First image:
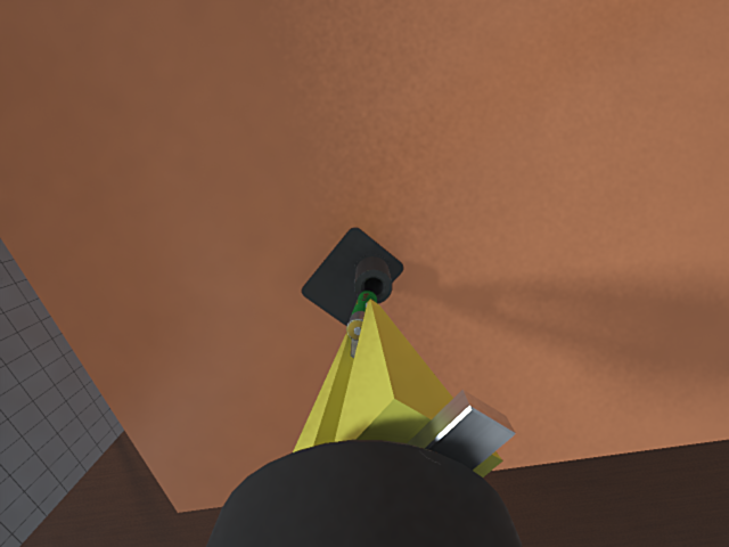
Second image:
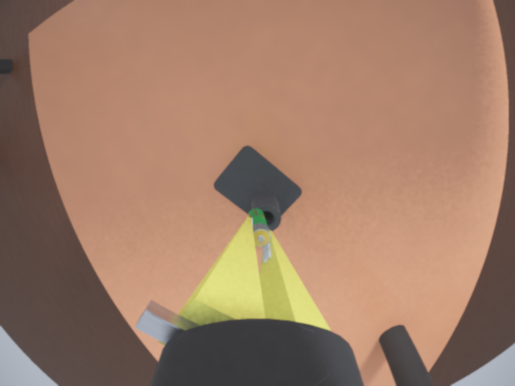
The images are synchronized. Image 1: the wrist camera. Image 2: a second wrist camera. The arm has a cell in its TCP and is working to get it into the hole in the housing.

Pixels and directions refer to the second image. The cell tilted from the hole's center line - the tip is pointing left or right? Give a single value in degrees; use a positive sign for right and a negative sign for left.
-5

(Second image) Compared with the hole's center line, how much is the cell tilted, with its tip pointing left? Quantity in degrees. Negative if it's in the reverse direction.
+5

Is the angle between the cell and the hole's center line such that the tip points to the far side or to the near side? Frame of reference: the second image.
far side

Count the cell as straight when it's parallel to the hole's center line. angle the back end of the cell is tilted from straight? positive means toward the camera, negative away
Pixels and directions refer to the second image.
+7°

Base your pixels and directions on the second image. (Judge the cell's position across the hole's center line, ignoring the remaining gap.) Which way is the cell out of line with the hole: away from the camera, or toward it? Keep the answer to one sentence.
It is out of line toward the camera.

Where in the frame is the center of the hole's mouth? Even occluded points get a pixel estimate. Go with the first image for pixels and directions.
[373, 287]

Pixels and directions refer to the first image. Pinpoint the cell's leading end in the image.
[367, 299]

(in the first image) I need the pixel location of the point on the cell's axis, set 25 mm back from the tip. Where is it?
[363, 313]

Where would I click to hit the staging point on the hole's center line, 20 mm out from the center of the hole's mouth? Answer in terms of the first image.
[374, 299]

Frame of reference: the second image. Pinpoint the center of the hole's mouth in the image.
[266, 219]

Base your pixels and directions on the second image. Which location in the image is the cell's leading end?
[255, 215]

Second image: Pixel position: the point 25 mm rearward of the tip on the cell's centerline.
[258, 225]

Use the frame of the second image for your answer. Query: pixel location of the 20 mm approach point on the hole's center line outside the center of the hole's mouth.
[266, 230]

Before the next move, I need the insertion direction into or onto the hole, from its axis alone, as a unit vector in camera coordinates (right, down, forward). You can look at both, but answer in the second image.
[0.00, -0.35, 0.94]

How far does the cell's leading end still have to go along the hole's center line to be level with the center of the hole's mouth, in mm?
1 mm

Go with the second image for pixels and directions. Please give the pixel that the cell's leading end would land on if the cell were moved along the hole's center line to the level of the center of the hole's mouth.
[255, 215]

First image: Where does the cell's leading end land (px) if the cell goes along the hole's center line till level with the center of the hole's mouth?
[367, 299]

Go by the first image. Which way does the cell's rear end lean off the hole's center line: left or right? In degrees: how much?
7 deg left

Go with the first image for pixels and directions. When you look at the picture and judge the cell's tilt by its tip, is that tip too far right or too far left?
The tip is too far right.
